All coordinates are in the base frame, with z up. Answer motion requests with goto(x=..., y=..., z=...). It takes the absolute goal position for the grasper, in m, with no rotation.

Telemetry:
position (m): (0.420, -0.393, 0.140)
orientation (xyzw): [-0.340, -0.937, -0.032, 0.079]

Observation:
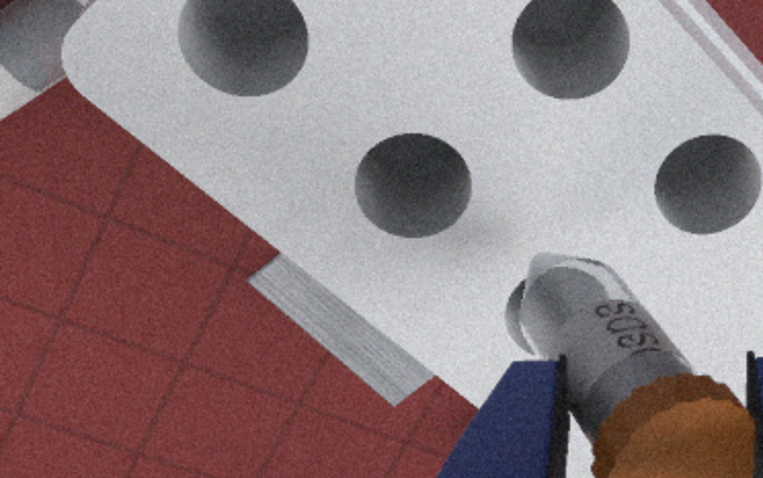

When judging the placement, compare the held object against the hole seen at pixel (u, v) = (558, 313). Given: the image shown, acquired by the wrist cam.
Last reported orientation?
[-0.340, -0.937, -0.032, 0.079]
